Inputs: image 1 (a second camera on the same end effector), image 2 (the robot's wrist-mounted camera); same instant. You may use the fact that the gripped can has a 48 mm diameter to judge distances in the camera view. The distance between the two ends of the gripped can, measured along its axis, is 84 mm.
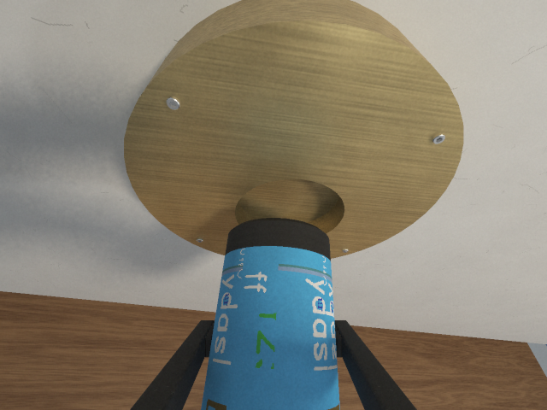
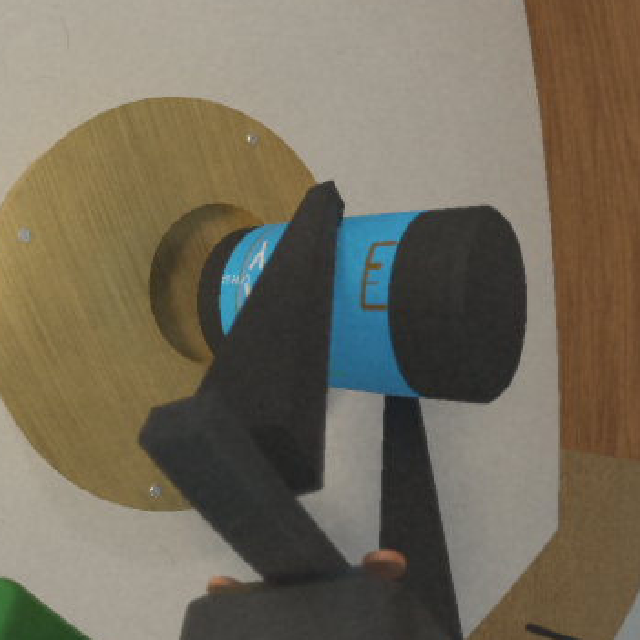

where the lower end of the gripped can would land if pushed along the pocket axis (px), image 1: (278, 216)
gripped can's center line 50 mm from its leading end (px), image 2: (379, 303)
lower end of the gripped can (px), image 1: (278, 237)
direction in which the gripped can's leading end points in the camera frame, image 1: [0.05, -0.88, 0.48]
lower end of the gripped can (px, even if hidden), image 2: (250, 301)
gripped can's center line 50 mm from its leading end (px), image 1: (272, 360)
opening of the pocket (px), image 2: (222, 285)
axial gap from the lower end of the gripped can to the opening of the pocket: 12.2 mm
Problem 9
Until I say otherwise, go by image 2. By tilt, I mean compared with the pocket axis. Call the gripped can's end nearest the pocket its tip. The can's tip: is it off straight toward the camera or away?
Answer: Toward, by 9°.
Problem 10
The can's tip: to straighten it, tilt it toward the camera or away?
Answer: Away, by 9°.
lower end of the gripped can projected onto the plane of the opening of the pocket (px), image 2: (230, 298)
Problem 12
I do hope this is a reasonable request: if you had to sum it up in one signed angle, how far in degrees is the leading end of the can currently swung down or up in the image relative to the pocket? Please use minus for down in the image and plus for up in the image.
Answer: -3°
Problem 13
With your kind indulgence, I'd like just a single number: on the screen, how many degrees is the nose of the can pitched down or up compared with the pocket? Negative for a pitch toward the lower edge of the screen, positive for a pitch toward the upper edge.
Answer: -3°
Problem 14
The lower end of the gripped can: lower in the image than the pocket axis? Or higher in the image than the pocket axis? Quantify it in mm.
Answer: lower, 4.3 mm
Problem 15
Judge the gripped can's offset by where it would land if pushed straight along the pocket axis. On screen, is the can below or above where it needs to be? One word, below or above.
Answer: below
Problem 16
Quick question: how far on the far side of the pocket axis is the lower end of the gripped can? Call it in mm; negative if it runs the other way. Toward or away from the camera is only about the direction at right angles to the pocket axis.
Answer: 3.8
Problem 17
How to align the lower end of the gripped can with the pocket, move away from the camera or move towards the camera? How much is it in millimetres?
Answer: towards, 3.8 mm
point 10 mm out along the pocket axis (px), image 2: (238, 286)
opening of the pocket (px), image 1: (289, 216)
